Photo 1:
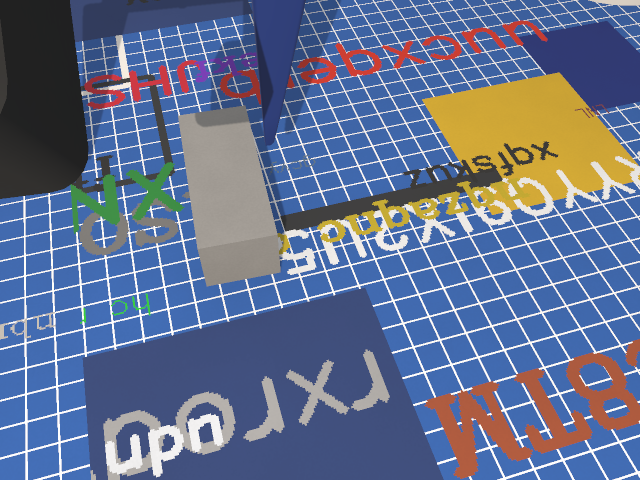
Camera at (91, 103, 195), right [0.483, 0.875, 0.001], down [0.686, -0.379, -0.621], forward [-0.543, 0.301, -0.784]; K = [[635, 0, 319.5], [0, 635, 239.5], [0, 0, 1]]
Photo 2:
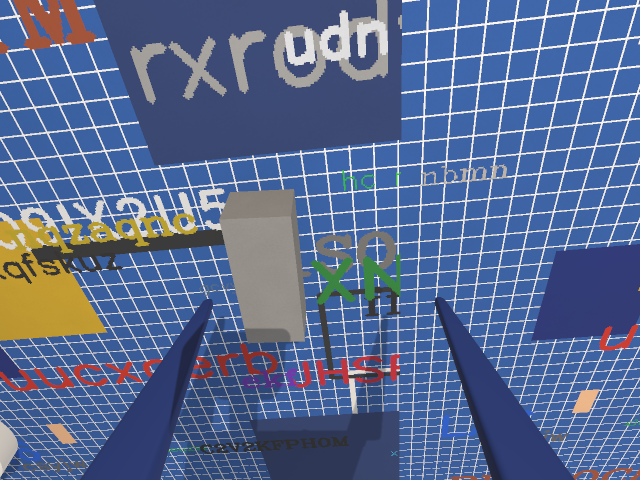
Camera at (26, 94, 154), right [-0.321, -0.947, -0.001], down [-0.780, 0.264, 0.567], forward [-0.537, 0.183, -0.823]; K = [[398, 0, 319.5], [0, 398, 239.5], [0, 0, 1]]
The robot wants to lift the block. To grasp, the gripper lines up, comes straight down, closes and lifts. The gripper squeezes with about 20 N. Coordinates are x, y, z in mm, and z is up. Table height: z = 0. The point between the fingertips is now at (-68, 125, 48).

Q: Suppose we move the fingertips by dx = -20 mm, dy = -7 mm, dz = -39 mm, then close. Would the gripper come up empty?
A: Yes

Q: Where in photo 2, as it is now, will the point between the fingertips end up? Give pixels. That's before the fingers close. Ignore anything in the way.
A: (351, 268)

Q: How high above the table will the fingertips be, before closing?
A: 9 mm

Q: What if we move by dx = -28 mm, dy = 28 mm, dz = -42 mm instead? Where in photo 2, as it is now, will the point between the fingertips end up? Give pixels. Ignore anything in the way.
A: (286, 295)

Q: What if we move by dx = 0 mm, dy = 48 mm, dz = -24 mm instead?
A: (218, 289)
